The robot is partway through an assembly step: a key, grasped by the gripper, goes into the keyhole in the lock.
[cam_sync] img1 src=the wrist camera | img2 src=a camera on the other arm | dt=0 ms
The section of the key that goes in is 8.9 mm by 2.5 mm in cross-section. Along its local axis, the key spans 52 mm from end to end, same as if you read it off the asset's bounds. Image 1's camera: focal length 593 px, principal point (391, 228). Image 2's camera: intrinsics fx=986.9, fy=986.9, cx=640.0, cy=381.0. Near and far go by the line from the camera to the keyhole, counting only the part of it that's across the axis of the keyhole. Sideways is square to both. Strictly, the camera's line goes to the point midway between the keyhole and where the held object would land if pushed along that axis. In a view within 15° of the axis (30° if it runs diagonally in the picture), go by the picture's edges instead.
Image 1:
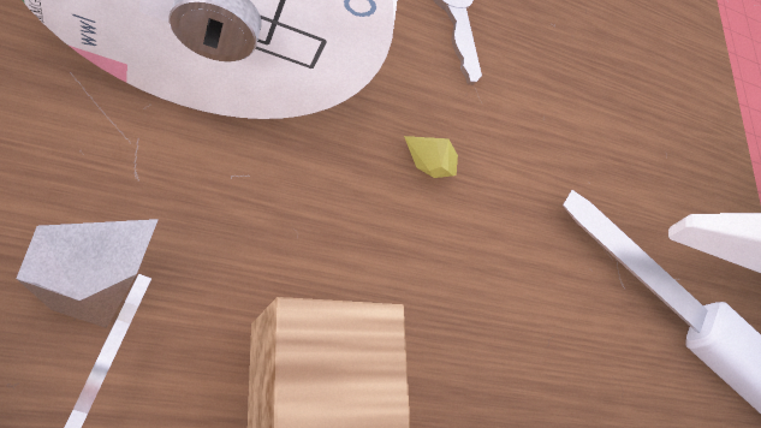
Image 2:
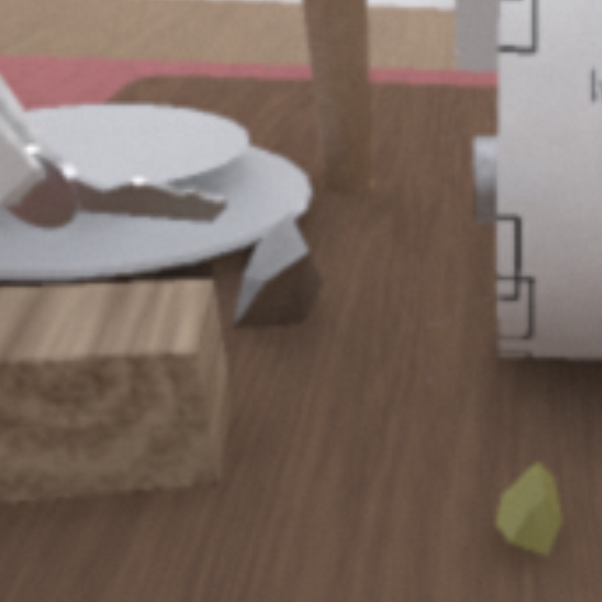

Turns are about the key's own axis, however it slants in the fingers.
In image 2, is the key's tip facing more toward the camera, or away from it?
Toward
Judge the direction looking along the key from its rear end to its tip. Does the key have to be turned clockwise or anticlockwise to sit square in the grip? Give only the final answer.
Anticlockwise
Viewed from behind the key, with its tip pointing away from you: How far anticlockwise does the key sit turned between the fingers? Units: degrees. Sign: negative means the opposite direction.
-24
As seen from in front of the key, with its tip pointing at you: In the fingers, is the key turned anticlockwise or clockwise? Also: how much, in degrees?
24 deg anticlockwise
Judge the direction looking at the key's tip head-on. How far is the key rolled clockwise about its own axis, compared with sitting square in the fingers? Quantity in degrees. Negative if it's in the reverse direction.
-24
